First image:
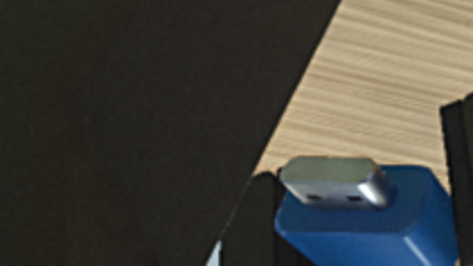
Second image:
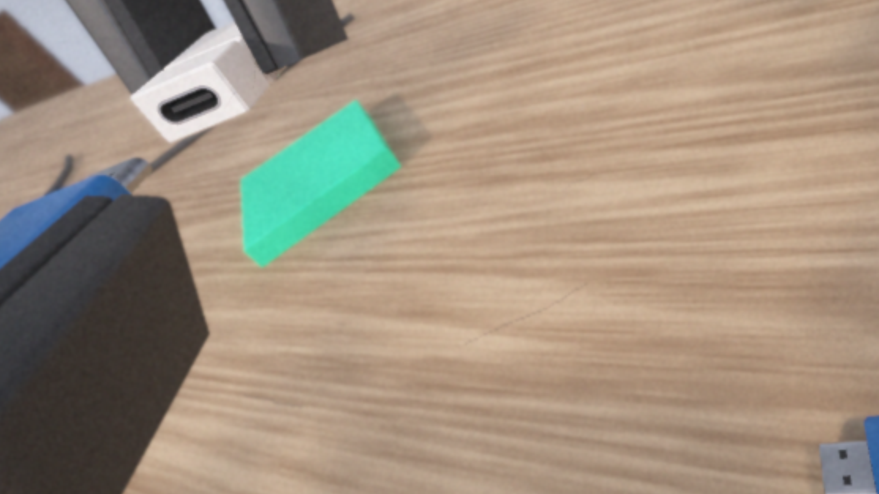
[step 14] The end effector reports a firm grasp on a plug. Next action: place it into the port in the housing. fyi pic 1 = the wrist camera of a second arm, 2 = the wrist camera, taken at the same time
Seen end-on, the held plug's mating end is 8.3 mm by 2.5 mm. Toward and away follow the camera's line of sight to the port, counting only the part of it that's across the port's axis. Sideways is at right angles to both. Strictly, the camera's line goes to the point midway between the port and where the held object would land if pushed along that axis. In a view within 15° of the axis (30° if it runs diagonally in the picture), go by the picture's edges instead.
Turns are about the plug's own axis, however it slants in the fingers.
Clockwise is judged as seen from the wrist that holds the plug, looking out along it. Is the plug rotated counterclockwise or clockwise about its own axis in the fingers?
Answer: counterclockwise
